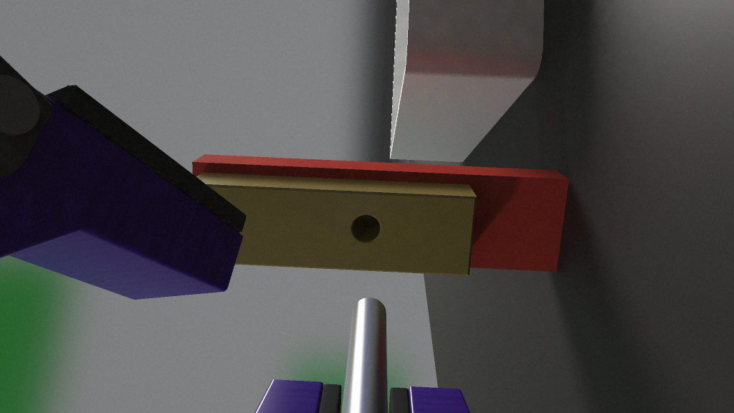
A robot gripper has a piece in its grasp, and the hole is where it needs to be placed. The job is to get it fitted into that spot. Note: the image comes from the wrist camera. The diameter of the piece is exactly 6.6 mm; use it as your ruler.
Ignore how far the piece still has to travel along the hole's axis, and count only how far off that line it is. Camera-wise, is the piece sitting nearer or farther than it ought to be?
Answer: farther

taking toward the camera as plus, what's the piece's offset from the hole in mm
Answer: -5.6 mm

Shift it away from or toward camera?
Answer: Toward

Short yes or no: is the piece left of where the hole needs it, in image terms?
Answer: No

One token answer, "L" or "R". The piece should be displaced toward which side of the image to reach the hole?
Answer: L
